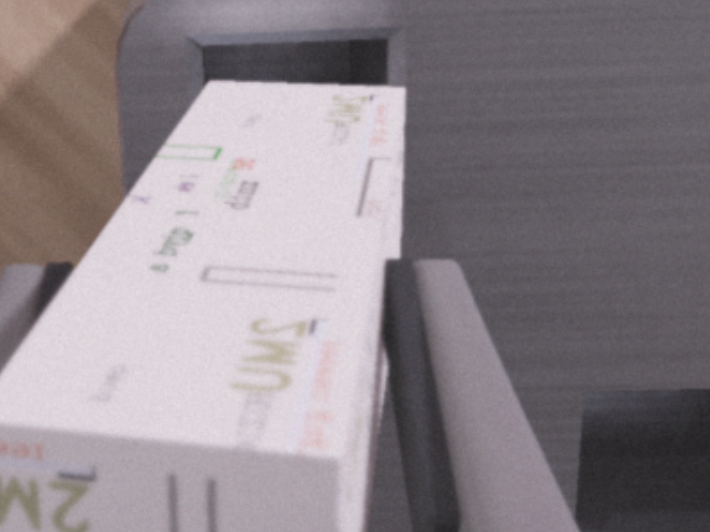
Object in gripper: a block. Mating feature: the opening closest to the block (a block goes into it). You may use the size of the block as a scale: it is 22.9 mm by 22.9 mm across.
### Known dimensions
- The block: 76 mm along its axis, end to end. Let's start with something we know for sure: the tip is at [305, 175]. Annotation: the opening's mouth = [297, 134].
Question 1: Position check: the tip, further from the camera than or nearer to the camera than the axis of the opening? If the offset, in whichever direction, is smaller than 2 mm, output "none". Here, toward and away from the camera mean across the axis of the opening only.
none
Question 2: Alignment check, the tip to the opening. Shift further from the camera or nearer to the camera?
nearer
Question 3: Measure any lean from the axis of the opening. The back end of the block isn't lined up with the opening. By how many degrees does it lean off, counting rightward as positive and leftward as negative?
-11°
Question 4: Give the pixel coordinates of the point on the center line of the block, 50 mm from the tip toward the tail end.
[230, 385]
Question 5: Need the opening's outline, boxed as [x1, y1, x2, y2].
[202, 42, 390, 222]
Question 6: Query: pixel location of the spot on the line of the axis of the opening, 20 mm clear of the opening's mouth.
[310, 191]
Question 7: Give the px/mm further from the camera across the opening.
7.3
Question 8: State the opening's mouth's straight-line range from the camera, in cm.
15.8 cm
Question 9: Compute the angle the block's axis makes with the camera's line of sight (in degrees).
22°
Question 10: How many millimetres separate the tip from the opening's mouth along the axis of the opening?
12.3 mm
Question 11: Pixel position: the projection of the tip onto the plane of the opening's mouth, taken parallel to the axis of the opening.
[297, 141]
